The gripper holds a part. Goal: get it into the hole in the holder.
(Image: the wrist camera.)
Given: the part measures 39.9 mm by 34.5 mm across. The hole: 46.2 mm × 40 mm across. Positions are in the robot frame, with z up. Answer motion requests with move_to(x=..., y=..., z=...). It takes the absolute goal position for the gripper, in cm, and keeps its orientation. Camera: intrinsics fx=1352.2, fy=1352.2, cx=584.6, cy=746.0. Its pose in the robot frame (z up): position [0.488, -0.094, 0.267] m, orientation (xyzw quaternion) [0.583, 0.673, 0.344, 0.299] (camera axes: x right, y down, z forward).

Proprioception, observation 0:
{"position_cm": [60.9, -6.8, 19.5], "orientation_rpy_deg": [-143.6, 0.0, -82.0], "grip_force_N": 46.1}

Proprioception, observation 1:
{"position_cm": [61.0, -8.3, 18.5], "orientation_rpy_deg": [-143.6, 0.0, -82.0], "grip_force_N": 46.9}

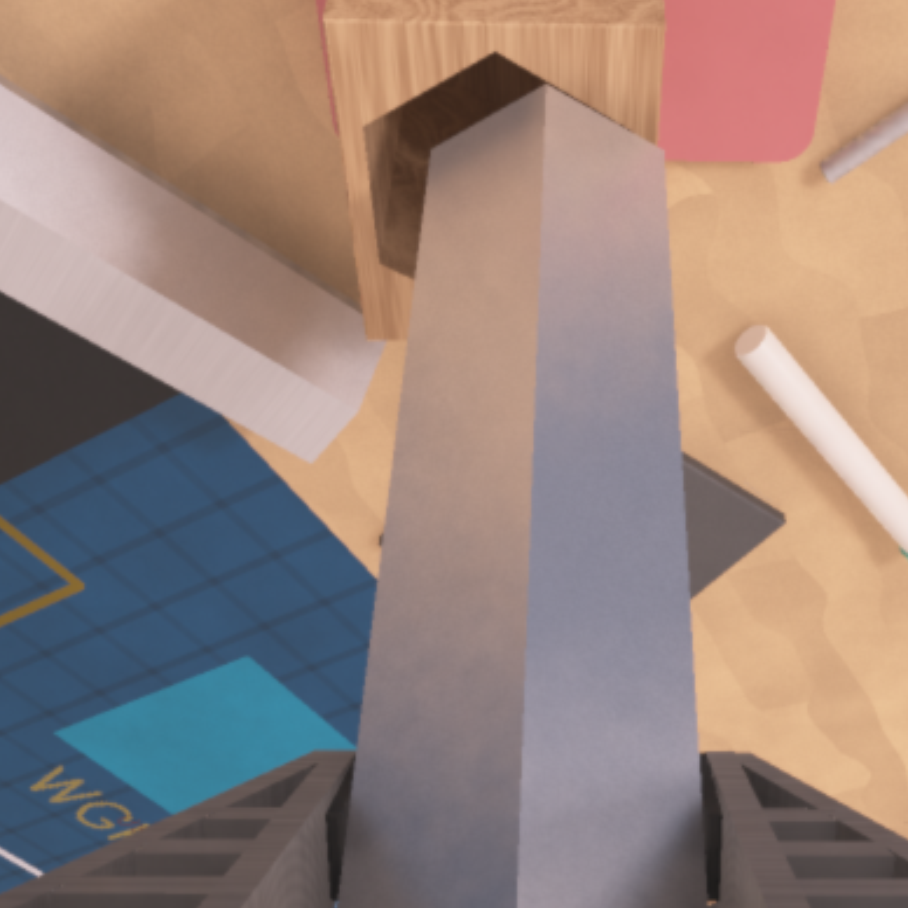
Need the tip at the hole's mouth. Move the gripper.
move_to(x=61.1, y=-9.0, z=18.3)
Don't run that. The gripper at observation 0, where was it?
[60.9, -6.8, 19.5]
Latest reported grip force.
46.9 N
